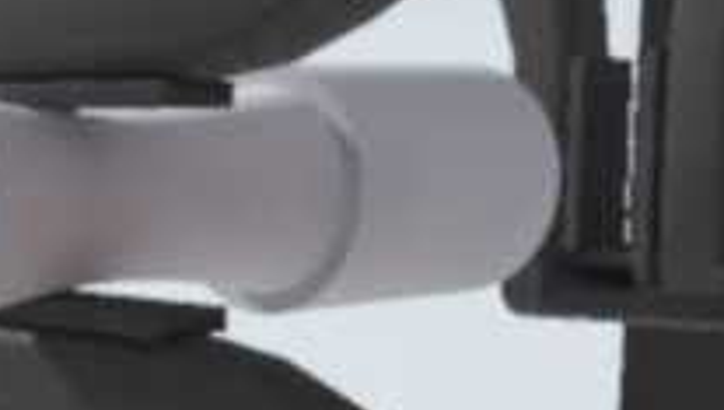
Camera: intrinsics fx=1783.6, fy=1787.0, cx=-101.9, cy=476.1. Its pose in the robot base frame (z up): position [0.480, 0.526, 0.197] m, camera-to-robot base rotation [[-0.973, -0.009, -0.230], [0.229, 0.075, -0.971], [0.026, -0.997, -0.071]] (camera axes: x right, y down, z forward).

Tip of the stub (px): (521, 281)
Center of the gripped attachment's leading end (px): (461, 178)
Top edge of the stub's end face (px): (525, 252)
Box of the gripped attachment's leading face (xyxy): [370, 63, 561, 291]
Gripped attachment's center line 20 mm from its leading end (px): (270, 189)
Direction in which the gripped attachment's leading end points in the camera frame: [0.80, -0.13, 0.58]
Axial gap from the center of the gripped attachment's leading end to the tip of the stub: 7.4 mm
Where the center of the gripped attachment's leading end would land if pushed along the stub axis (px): (536, 187)
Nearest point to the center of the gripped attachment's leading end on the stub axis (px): (446, 275)
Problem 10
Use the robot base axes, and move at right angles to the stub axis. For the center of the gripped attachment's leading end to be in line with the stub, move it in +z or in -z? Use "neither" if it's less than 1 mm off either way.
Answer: -z
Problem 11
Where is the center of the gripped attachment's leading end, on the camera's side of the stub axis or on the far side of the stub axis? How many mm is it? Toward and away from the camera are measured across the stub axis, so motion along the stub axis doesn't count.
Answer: 0.2 mm to the camera's side
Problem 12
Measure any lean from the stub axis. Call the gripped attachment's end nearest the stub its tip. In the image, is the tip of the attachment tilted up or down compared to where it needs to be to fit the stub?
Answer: up
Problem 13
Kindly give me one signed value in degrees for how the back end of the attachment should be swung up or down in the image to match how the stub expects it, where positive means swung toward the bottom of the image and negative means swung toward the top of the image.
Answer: -6°
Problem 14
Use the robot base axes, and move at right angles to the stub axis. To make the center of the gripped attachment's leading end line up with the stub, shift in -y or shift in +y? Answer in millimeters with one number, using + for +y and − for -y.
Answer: -0.9
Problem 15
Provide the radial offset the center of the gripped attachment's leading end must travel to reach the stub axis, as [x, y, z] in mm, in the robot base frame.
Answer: [0.3, -0.9, -6.8]
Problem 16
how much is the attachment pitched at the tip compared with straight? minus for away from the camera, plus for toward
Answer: -10°
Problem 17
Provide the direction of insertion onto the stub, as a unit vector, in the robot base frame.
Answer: [-0.97, -0.24, -0.02]
